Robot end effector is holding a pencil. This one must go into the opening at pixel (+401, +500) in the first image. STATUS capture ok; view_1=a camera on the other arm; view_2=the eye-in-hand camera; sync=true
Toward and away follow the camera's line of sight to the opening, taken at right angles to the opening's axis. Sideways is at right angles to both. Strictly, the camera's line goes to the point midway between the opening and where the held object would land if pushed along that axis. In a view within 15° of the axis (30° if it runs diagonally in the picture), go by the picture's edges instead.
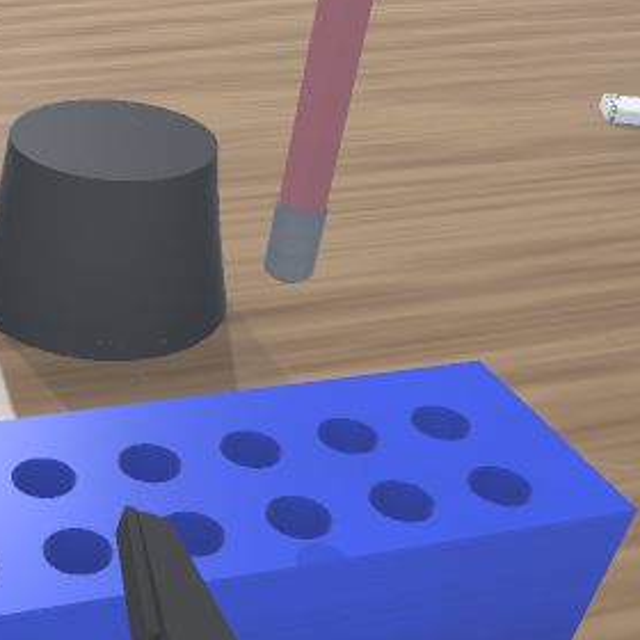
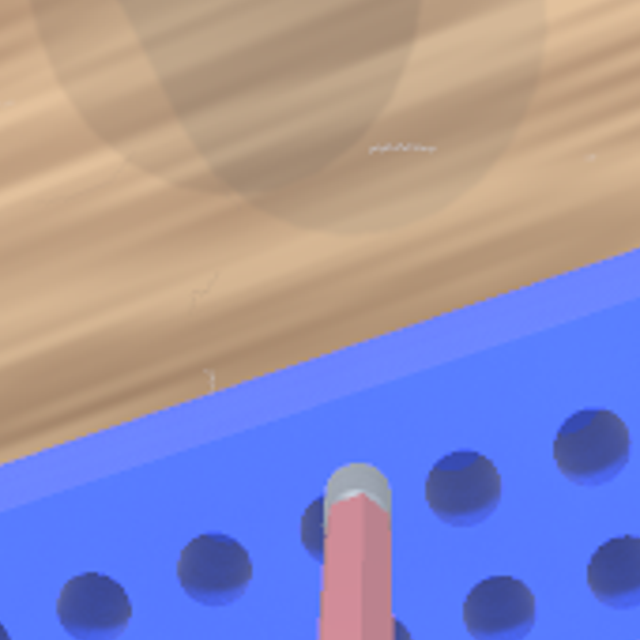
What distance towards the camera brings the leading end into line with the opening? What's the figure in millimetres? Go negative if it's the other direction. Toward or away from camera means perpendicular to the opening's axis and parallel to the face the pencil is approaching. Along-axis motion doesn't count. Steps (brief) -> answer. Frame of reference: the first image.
The first image: leading end at (287, 272), opening at (401, 500)
The second image: leading end at (358, 493), opening at (499, 612)
Let g be the gap along the axis, d the offset away from the first image's camera, and s the offset to the right in the first image
s ≈ -27.0 mm
In the first image it looks 30.7 mm out along the axis: 0.81 g + 0.59 d + 0.05 s = 30.7
In the second image it looks -18.8 mm out along the axis: 0.31 g - 0.8 d + 0.52 s = -18.8
Solving: g = 27.5 mm, d = 16.6 mm
=> 16.6

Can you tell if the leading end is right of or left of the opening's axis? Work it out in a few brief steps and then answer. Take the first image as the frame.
Leading end at (287, 272), opening at (401, 500)
Gap along the axis ≈ 27.6 mm
Pushed straight in, it lands at (258, 410)
Its miss has a component of 161.3 px left
Scale that way ≈ 5.97 px/mm
Offset = 161.3 / 5.97 = 27.0 mm
=> left

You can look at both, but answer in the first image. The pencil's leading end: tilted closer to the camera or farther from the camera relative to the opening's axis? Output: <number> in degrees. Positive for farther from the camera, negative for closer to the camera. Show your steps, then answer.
If it were straight, the pencil would be seen about 63° from end-on
It's seen about 60° from end-on
Its back end leans 63 - 60 = 3° closer to the camera, so its leading end points farther from the camera
=> 3
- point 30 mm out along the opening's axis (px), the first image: (453, 343)
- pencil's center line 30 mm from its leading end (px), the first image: (325, 94)
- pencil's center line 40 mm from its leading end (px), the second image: (355, 606)
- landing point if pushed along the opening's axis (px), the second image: (356, 444)

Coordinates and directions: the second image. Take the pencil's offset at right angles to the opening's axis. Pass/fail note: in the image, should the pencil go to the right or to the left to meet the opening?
To the right
